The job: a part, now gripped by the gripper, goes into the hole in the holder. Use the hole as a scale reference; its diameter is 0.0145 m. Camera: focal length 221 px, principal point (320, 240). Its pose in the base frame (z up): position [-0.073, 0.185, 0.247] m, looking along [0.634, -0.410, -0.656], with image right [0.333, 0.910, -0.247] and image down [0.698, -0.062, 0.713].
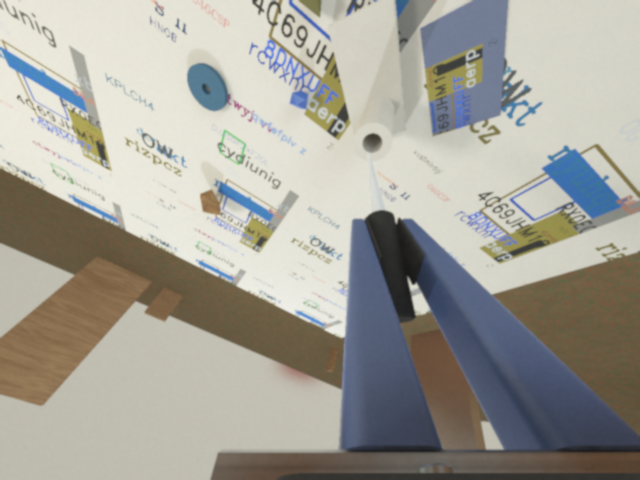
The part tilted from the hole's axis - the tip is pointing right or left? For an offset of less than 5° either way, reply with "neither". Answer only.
Left

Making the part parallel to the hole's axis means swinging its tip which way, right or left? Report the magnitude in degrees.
15° right

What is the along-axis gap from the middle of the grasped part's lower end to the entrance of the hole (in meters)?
0.019

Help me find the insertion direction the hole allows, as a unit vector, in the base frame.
[0.00, 0.00, -1.00]

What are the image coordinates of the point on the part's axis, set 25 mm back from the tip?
(372, 181)

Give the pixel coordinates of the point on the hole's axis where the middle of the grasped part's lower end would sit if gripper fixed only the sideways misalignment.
(369, 155)

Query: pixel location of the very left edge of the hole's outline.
(362, 141)

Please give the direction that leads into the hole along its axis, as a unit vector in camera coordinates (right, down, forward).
[0.25, -0.71, 0.66]

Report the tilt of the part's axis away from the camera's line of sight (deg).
40

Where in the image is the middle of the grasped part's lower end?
(368, 154)

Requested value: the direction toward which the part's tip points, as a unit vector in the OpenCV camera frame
[0.00, -0.86, 0.51]

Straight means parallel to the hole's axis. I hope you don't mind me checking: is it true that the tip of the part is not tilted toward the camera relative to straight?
No

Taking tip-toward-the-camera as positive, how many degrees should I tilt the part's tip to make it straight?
-11 degrees

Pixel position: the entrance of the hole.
(372, 143)

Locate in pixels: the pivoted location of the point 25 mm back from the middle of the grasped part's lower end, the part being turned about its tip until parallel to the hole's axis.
(364, 173)

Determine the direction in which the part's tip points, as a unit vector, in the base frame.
[-0.27, -0.16, -0.95]

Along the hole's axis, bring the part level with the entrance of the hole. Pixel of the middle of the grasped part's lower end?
(371, 143)
